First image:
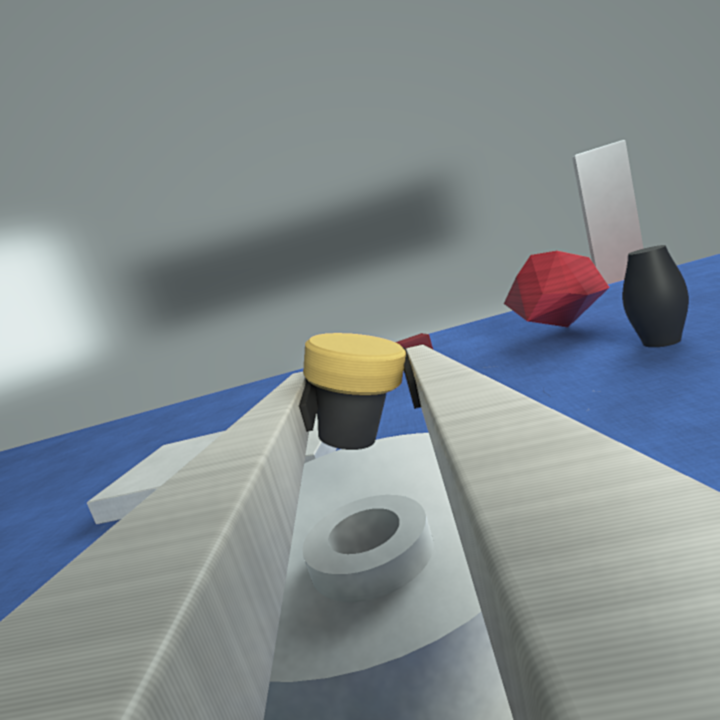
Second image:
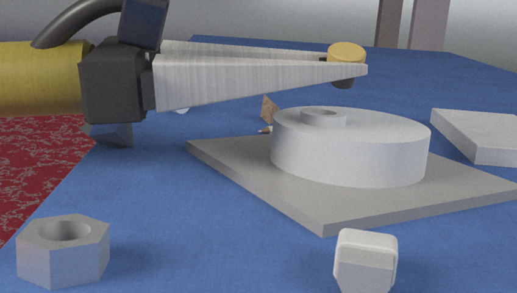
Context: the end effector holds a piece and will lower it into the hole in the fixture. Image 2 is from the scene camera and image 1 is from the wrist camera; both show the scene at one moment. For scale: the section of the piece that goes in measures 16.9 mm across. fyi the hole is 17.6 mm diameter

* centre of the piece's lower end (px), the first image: [346, 437]
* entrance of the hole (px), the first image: [363, 529]
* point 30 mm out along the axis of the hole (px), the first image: [325, 412]
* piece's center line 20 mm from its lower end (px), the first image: [354, 359]
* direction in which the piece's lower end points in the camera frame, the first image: [-0.10, 0.96, 0.25]
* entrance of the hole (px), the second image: [323, 112]
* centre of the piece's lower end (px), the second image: [341, 83]
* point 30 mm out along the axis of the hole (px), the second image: [328, 66]
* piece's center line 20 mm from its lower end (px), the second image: [346, 55]
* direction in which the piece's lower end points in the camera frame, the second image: [-0.06, 0.79, 0.61]
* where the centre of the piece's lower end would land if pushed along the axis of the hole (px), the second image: [338, 113]
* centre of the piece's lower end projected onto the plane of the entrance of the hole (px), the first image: [369, 507]
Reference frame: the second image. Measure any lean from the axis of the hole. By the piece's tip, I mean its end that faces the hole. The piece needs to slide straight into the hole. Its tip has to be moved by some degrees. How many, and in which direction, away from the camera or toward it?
22 degrees, toward the camera.
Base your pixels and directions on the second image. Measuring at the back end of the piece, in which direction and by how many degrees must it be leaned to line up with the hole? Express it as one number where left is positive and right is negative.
+3°
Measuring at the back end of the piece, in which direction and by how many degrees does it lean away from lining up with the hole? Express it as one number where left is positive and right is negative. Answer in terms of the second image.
-3°
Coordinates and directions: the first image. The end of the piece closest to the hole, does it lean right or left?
It leans left.
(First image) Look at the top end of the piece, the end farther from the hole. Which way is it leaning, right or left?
Right
